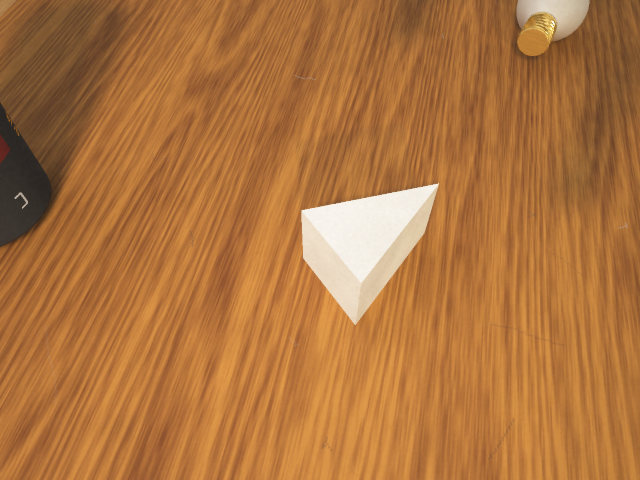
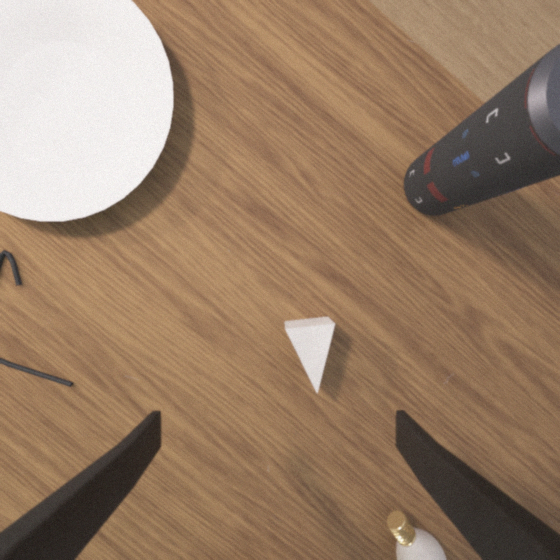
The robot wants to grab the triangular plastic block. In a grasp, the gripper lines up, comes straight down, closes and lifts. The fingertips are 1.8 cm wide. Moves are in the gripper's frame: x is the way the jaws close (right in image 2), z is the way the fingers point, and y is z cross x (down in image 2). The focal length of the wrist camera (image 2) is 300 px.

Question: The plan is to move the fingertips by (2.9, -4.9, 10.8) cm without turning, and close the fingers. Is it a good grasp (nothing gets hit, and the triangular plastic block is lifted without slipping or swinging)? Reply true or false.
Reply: false

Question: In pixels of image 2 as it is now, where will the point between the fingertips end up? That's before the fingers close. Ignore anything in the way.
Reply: (314, 300)

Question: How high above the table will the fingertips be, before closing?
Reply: 1.4 cm

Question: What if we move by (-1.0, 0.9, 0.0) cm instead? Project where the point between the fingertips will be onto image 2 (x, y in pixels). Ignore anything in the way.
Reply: (256, 448)

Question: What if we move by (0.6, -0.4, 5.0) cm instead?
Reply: (288, 380)

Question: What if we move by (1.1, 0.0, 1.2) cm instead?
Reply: (299, 416)

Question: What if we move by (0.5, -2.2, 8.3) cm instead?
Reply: (285, 340)

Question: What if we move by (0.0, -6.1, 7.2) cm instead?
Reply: (278, 288)

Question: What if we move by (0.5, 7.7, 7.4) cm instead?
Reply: (285, 479)

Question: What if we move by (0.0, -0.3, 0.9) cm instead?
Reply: (278, 413)

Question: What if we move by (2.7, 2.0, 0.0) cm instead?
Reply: (335, 471)
